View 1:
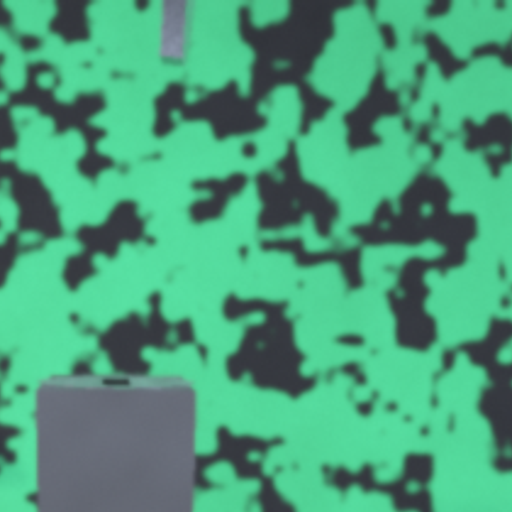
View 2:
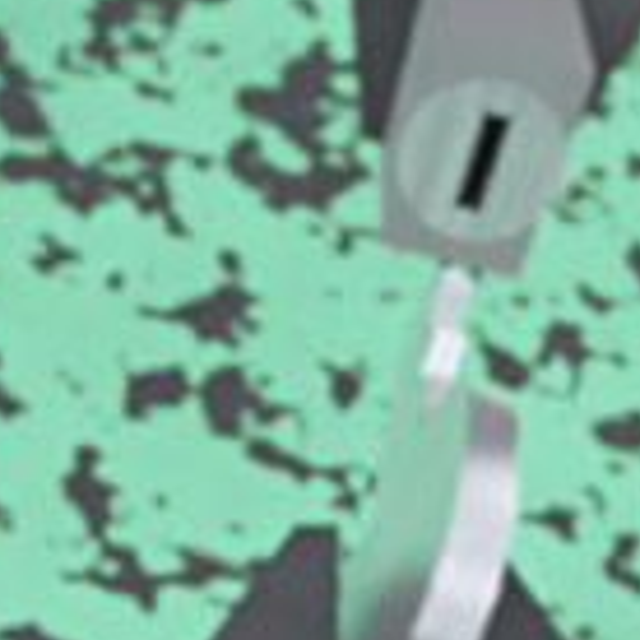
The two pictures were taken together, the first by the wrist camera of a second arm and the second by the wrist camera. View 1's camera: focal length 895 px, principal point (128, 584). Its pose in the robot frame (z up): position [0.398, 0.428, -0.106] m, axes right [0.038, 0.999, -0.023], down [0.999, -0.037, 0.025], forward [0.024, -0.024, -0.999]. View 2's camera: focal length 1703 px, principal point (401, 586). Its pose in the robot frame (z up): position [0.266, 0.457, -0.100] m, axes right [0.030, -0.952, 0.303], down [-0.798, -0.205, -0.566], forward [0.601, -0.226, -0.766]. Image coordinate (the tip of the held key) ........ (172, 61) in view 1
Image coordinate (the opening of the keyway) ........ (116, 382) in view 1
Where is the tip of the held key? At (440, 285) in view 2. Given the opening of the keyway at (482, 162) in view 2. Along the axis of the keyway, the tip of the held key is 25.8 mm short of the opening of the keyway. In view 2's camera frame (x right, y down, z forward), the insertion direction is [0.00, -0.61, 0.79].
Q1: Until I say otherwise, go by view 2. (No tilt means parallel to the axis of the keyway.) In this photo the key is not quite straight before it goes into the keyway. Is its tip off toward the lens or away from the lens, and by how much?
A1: Away from the lens, 2°

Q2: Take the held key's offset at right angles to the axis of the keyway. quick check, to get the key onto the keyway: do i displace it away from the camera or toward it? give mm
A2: away from the camera, 2.3 mm

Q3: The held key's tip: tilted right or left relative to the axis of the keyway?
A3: right

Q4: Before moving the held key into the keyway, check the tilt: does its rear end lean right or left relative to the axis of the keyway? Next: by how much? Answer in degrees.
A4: 5° left

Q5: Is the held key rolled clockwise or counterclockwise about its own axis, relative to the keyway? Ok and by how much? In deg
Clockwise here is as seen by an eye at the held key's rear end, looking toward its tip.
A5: 9° clockwise

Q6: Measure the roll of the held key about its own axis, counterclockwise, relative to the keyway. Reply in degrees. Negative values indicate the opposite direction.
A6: -9

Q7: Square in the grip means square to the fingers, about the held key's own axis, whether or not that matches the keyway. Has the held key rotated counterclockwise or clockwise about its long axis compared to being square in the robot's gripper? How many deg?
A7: 24° clockwise

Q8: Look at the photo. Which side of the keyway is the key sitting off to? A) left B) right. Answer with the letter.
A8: A

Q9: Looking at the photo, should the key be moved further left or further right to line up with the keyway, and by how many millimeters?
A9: Further right, 4.0 mm
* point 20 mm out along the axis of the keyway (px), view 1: (117, 140)
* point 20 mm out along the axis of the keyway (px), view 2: (493, 272)
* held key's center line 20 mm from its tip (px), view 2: (419, 428)
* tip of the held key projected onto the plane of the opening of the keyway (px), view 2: (433, 140)
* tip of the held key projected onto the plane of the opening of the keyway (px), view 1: (166, 383)
